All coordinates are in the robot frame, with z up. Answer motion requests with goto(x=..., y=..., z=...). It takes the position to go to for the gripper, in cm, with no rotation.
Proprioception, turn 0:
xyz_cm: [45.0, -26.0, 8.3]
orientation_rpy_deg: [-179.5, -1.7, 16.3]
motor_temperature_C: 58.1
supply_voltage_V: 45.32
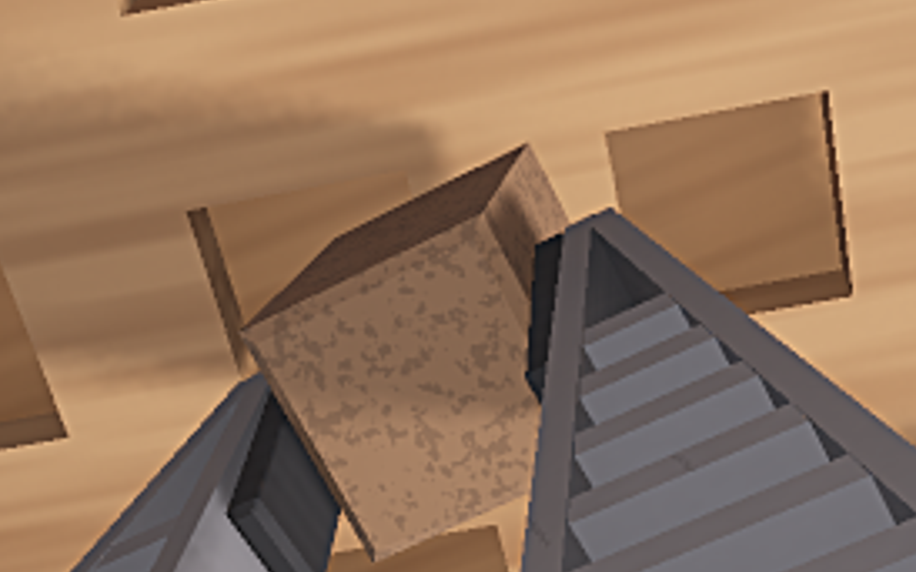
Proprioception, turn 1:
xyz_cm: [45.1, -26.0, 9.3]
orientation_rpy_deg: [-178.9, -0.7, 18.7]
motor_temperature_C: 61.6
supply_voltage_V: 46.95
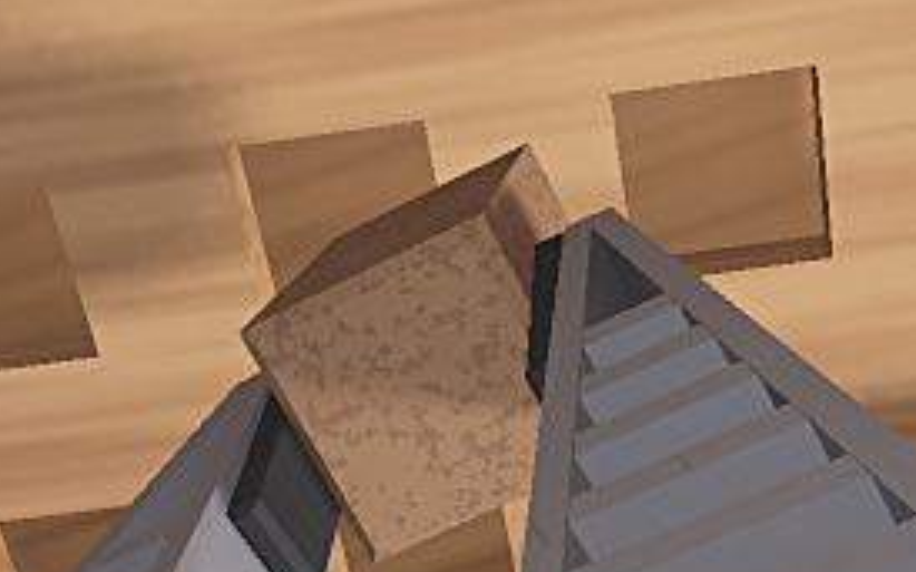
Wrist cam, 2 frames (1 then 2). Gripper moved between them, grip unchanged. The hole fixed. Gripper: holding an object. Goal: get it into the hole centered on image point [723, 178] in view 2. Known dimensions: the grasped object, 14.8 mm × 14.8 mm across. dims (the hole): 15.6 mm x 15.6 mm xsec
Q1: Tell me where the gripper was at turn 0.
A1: [45.0, -26.0, 8.3]
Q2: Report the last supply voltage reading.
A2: 46.95 V
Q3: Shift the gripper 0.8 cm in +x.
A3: goto(x=45.9, y=-26.0, z=9.3)
